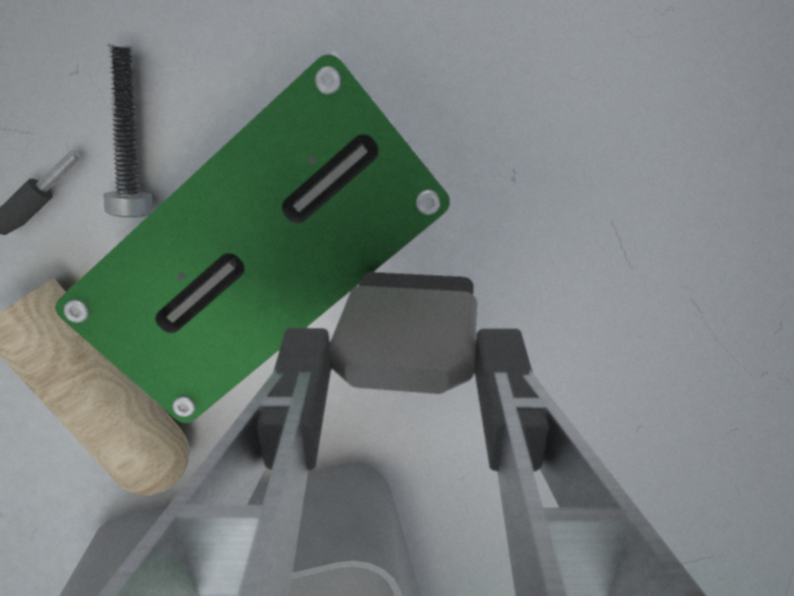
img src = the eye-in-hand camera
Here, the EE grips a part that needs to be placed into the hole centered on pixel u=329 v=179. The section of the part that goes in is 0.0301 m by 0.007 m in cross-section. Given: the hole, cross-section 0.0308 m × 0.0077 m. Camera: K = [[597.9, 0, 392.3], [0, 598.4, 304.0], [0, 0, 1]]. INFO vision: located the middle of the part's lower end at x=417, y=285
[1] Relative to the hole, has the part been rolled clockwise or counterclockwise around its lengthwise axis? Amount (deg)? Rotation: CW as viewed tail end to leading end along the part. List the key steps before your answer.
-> Across its leading end, its midline runs from x=361, y=282 to x=473, y=288
Matched to the hole, that would run from x=375, y=312 to x=462, y=255
So it's rolled about 39° clockwise
Final answer: clockwise, 39°
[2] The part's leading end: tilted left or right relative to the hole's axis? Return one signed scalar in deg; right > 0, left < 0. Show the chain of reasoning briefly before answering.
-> Leading end at x=417, y=285
30 mm back along its center line: x=402, y=350
If it were straight, that would be at x=430, y=327
The difference has a component of 27.4 px left
At about 4.48 px/mm, that's 27.4 / 4.48 = 6.1 mm
Its tail end leans asin(6.1 / 30) = 12° that way, so its leading end points right
Final answer: 12
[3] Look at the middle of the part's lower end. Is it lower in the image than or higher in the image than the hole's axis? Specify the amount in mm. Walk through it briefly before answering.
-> Leading end at x=417, y=285, hole at x=329, y=179
Gap along the axis ≈ 7.6 mm
Pushed straight in, it lands at x=414, y=276
Its miss has a component of 98.2 px down in the image
Scale that way ≈ 3.65 px/mm
Offset = 98.2 / 3.65 = 26.9 mm
Final answer: lower, 26.9 mm
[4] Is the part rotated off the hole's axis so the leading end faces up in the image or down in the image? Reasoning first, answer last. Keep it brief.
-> Leading end at x=417, y=285
30 mm back along its center line: x=402, y=350
If it were straight, that would be at x=430, y=327
The difference has a component of 25.2 px down in the image
At about 4.15 px/mm, that's 25.2 / 4.15 = 6.1 mm
Its tail end leans asin(6.1 / 30) = 12° that way, so its leading end points up in the image
Final answer: up
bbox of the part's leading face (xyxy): [361, 270, 474, 299]
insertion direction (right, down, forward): [-0.06, -0.34, 0.94]
